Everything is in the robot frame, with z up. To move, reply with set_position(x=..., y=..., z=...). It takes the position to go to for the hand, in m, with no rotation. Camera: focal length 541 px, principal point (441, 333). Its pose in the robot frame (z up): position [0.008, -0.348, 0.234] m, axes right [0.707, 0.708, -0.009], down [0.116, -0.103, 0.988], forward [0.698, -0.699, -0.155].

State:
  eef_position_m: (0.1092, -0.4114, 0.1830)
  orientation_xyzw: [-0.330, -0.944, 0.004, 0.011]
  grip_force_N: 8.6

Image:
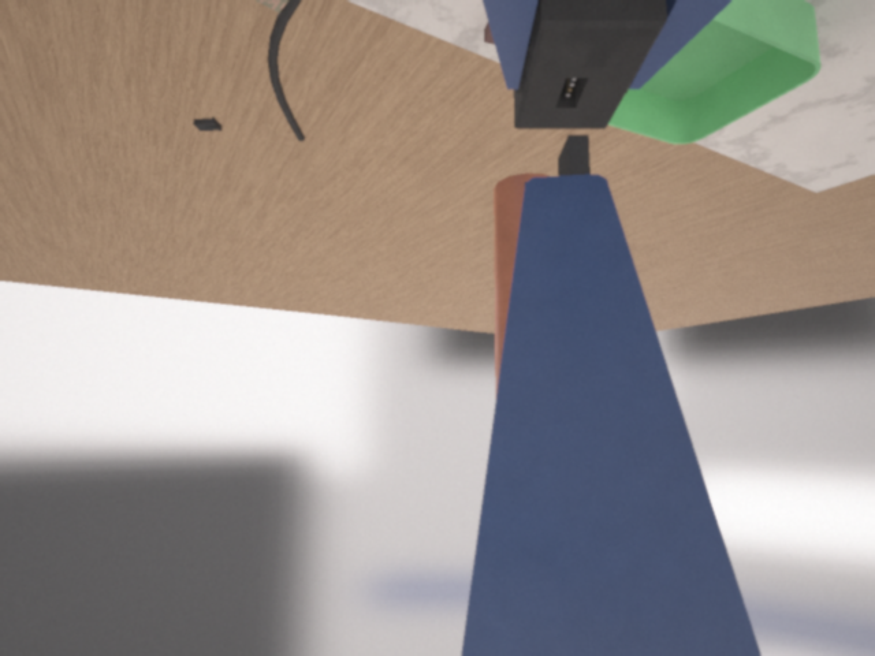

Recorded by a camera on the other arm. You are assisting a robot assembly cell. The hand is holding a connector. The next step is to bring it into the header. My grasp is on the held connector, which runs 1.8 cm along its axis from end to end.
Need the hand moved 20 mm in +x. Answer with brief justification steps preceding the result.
Now at (0.1092, -0.4114, 0.1830)
Move by (0.0200, 0.0000, 0.0000)
x: 0.1092 + 0.0200 = 0.1292
y: -0.4114 + 0.0000 = -0.4114
z: 0.1830 + 0.0000 = 0.1830
Final answer: set_position(x=0.1292, y=-0.4114, z=0.1830)
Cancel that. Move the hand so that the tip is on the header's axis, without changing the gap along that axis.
set_position(x=0.1093, y=-0.4112, z=0.1830)
